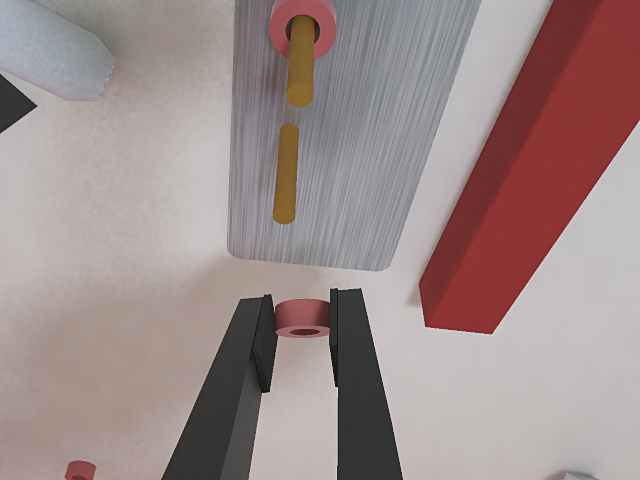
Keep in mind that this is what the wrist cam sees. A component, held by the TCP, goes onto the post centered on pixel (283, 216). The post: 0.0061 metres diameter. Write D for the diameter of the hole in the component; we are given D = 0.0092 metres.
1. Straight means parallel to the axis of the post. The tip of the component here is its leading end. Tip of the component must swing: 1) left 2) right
2
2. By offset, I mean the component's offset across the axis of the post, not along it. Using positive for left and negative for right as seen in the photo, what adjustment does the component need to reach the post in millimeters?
+7 mm
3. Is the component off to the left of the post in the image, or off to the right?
It's off to the right.
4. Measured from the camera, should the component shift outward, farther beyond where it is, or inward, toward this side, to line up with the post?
Inward
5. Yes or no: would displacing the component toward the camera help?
Yes
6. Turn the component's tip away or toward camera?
away
